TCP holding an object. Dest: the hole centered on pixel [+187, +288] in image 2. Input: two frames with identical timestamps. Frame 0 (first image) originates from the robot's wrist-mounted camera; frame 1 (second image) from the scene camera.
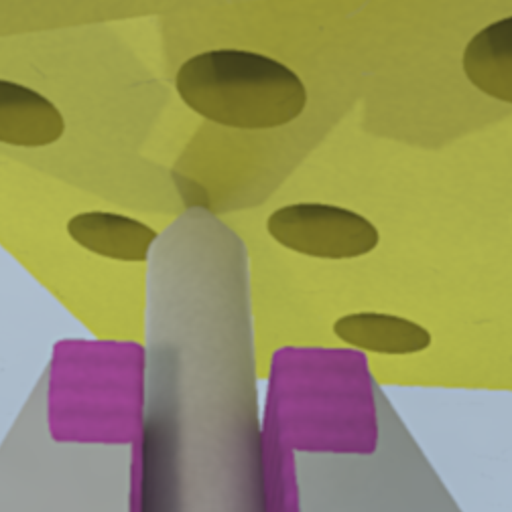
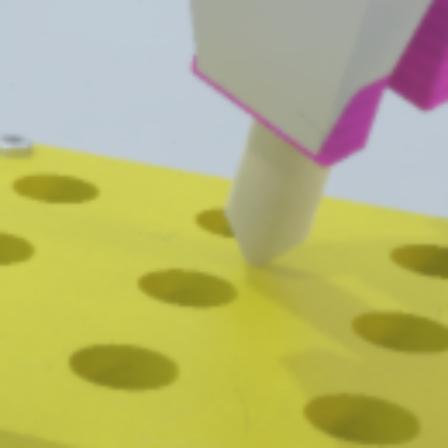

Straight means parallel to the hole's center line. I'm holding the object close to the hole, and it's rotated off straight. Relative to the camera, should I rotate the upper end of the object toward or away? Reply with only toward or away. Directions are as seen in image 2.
away
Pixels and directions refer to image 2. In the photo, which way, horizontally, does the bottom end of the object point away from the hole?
Left
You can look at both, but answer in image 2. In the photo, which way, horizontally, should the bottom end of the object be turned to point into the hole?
Right
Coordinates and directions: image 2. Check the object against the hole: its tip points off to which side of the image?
Left
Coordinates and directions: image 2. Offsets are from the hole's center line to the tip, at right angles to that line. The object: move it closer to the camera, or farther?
Closer
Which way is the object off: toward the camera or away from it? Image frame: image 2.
Away from the camera, 10.5 mm.
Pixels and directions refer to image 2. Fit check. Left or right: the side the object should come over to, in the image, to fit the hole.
Left
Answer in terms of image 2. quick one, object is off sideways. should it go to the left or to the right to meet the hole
to the left
